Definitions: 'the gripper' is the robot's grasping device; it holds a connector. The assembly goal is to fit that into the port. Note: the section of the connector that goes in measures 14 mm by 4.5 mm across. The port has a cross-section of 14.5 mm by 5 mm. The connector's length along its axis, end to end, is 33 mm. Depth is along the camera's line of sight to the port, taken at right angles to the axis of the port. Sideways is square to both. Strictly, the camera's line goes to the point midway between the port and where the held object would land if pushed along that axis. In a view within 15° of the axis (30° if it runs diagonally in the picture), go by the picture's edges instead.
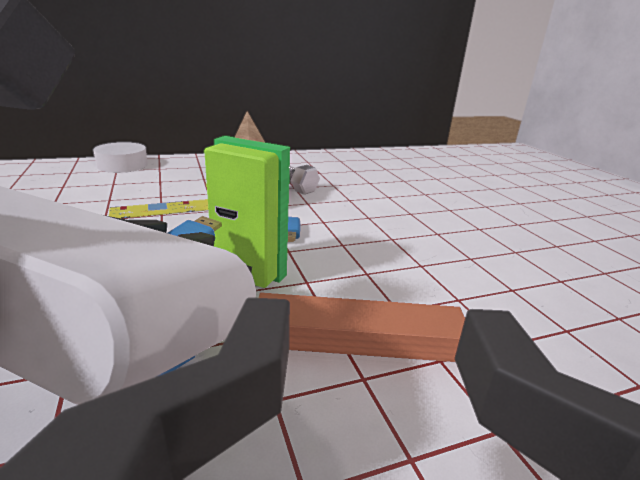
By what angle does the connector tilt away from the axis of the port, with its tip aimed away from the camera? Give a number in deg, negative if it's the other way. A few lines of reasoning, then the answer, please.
Tip at (212, 222)
10 mm back along its center line: (200, 230)
If it were straight, that would be at (201, 228)
The difference has a component of 2.2 px away from the camera
At about 1.32 px/mm, that's 2.2 / 1.32 = 1.7 mm
Its rear end leans asin(1.7 / 10) = 10° that way, so its tip points towards the camera
Answer: -10
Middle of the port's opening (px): (226, 213)
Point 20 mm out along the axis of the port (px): (204, 226)
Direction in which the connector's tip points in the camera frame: [0.49, -0.49, 0.72]
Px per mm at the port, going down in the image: 1.8
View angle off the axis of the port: 42°
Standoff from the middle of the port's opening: 11.4 mm
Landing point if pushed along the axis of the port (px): (224, 215)
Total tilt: 10°
